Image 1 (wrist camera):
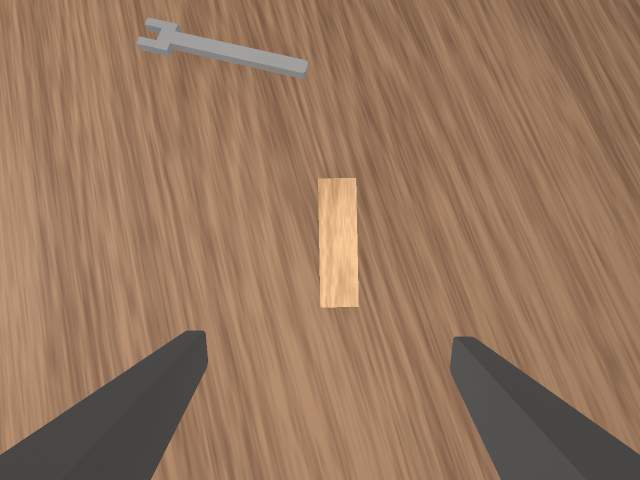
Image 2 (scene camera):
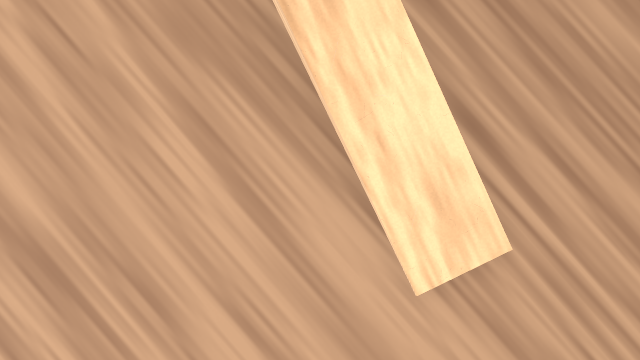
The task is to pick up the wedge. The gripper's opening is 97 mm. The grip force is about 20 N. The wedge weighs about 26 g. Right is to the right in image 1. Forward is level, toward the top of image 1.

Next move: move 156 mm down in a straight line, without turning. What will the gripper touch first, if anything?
The table
